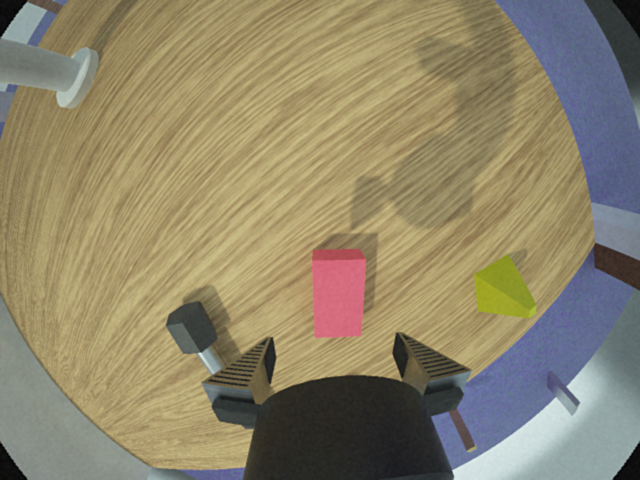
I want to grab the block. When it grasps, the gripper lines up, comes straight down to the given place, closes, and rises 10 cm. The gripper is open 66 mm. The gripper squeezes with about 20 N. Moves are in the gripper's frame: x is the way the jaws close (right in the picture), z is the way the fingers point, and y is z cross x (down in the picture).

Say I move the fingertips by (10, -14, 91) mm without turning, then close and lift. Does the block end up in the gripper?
Yes

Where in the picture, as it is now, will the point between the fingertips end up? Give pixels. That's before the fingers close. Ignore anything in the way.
(340, 265)

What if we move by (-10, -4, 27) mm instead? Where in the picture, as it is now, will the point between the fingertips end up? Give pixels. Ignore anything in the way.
(316, 316)

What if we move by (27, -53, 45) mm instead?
(372, 232)

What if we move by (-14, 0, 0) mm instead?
(309, 348)

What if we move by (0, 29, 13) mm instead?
(333, 367)

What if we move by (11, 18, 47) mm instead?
(345, 324)

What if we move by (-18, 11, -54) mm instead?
(296, 445)

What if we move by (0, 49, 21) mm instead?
(332, 377)

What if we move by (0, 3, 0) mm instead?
(335, 352)
